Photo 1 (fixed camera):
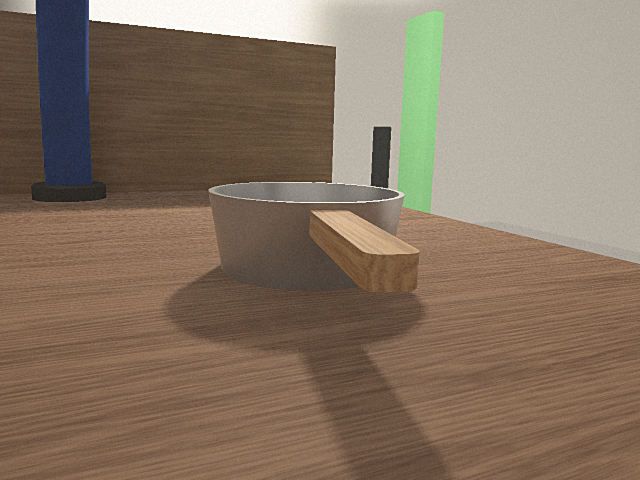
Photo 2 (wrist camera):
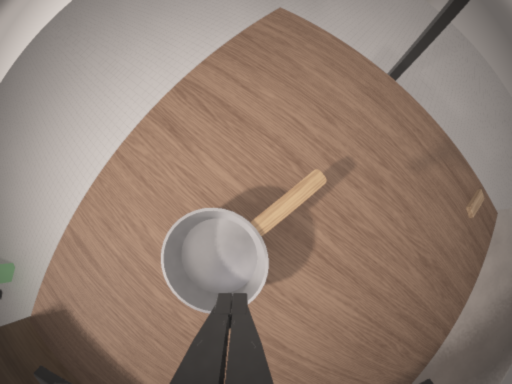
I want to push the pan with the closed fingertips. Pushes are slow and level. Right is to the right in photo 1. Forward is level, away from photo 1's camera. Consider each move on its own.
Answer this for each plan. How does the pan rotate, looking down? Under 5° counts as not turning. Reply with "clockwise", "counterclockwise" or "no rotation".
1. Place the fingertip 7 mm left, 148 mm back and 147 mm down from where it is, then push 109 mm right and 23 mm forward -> counterclockwise
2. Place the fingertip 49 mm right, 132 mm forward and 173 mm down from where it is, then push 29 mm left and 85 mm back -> no rotation
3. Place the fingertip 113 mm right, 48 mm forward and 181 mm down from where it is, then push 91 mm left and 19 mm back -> no rotation
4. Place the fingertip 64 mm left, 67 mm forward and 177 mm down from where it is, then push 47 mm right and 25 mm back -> no rotation
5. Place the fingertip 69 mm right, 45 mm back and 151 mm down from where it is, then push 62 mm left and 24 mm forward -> clockwise
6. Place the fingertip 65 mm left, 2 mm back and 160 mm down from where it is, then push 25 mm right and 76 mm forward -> clockwise
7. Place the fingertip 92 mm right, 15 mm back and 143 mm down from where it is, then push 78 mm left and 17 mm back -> clockwise
